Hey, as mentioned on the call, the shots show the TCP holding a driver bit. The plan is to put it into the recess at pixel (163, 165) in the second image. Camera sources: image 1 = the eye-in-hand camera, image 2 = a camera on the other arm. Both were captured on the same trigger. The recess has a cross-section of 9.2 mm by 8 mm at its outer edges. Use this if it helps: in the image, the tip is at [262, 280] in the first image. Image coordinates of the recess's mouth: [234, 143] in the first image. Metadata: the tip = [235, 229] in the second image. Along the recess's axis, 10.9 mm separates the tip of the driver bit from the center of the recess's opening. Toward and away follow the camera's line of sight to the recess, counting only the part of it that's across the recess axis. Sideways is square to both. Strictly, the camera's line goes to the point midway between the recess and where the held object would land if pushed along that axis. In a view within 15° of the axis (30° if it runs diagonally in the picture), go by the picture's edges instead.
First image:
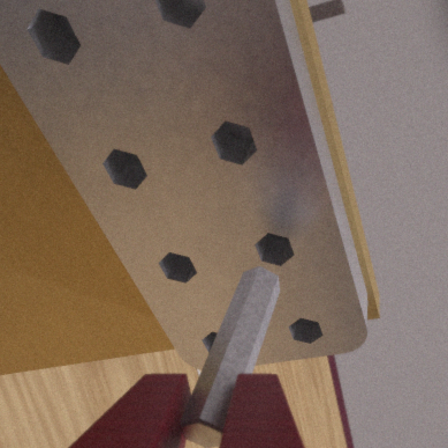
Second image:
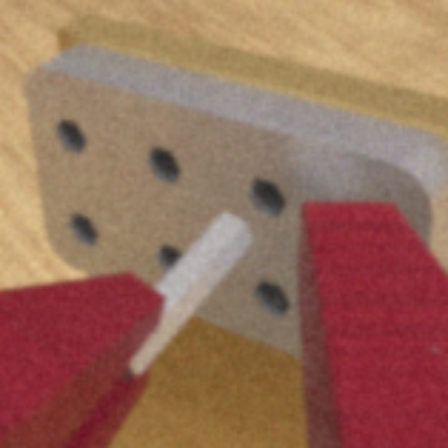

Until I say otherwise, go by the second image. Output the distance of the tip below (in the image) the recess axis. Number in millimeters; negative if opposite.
19

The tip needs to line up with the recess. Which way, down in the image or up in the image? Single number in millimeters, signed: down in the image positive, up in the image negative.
-19

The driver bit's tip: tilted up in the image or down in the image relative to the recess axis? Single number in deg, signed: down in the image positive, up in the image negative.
-7

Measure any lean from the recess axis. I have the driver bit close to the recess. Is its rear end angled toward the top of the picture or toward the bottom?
Bottom

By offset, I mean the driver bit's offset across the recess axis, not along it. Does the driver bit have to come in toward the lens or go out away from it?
out

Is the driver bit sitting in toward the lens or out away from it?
in

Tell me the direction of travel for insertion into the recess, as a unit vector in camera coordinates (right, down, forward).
[0.59, -0.39, 0.71]

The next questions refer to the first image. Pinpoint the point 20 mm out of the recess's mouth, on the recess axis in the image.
[211, 193]

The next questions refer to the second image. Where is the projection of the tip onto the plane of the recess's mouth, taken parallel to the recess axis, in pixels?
[266, 202]

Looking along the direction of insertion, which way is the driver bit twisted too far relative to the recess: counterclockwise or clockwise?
clockwise

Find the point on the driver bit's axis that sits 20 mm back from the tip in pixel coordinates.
[177, 295]

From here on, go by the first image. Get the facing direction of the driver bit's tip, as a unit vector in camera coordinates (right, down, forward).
[0.17, -0.71, 0.69]

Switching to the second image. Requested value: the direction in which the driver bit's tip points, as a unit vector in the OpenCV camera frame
[0.54, -0.51, 0.67]

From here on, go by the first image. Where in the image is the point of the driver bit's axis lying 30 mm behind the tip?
[218, 395]

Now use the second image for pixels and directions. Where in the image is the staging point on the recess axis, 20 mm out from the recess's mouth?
[101, 210]

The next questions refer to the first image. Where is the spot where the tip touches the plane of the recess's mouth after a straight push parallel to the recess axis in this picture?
[269, 250]

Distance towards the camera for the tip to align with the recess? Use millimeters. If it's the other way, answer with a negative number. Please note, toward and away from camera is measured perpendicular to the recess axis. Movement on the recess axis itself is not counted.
21

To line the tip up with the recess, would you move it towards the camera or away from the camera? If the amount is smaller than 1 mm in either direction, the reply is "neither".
towards
